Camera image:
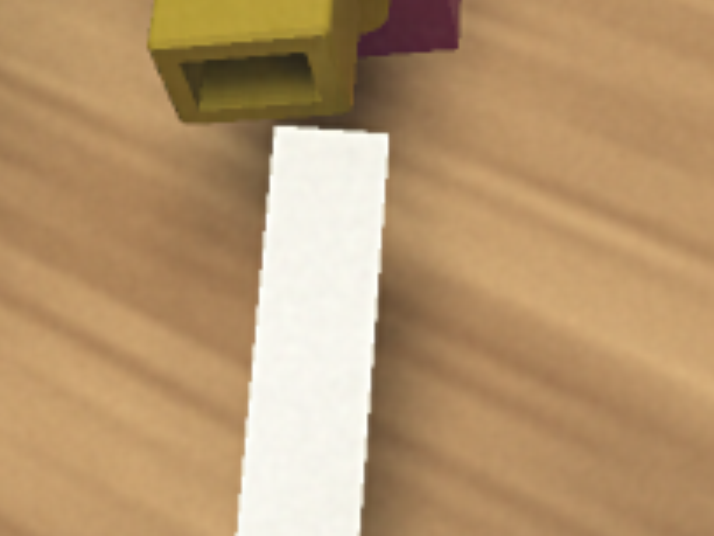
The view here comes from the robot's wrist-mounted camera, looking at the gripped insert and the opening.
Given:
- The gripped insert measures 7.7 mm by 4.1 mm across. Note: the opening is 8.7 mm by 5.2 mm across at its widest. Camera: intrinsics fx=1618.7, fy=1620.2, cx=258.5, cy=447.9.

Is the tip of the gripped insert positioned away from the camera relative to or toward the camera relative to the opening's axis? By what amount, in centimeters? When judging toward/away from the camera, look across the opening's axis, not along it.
0.3 cm away
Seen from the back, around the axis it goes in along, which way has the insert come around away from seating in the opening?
Clockwise
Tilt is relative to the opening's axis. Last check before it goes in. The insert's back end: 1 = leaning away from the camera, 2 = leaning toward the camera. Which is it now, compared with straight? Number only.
1
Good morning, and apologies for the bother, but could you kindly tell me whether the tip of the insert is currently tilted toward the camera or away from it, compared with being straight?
Toward
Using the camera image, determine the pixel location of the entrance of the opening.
[250, 82]
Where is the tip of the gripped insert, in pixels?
[331, 141]
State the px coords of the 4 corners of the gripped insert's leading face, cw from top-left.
[275, 124], [389, 132], [385, 158], [275, 149]
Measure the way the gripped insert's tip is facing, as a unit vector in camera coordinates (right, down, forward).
[0.09, -0.97, 0.24]
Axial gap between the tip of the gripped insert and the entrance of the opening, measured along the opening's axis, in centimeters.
0.2 cm
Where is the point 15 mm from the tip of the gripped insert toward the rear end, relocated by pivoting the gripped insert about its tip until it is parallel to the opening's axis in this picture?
[314, 331]
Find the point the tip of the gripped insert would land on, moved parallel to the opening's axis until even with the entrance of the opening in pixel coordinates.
[333, 115]
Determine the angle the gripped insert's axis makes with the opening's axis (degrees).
12
